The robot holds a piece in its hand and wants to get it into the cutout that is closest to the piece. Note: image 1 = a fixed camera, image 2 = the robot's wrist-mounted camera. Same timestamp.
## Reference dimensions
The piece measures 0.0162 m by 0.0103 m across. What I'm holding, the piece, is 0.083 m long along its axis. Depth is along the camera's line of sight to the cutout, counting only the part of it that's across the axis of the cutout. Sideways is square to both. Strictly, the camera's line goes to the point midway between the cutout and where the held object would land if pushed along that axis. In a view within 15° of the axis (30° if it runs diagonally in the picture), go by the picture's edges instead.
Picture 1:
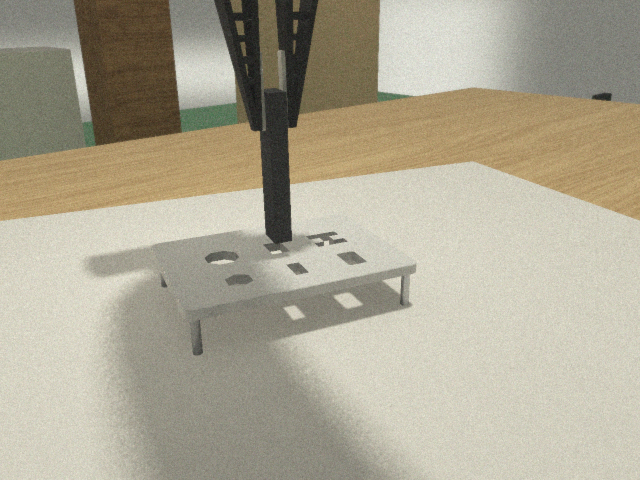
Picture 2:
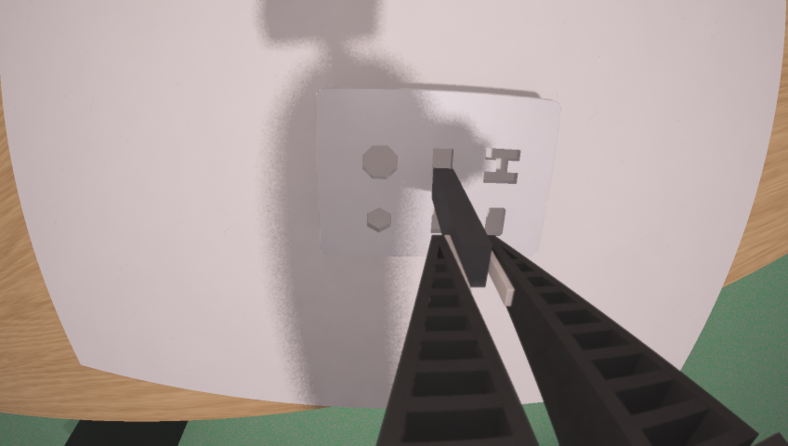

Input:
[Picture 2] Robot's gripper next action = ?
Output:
Shift the piece 0.46 cm right and 0.63 cm towards the camera. Then slide it straight in.
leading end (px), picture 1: (278, 237)
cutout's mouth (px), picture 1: (276, 247)
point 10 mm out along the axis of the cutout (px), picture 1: (275, 232)
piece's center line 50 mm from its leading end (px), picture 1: (274, 153)
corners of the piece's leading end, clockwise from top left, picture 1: (265, 234), (281, 231), (292, 240), (275, 244)
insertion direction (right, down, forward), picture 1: [0.01, 0.93, 0.37]
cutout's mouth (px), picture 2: (442, 163)
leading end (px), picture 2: (442, 183)
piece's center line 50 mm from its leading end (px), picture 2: (457, 223)
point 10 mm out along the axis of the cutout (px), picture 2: (445, 169)
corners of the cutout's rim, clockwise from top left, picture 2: (433, 148), (453, 148), (451, 179), (431, 178)
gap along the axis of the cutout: 0.94 cm
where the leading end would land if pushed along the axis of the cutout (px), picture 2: (439, 177)
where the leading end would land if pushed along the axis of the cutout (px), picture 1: (279, 252)
